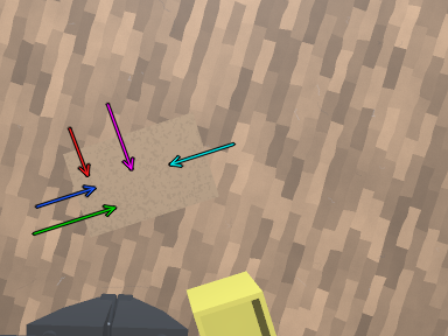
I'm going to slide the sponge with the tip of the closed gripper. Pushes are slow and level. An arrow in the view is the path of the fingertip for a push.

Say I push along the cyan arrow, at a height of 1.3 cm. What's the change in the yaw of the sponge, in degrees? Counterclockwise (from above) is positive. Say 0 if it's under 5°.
0
